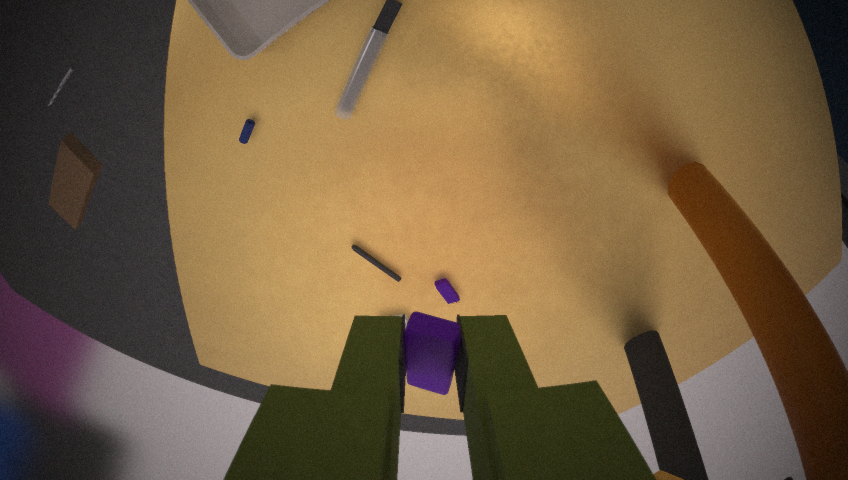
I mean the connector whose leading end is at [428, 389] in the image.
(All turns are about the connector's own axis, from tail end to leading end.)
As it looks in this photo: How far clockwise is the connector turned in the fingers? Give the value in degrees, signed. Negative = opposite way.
19
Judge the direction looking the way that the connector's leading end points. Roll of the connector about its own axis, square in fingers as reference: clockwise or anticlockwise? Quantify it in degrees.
19 degrees clockwise
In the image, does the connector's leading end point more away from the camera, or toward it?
Away
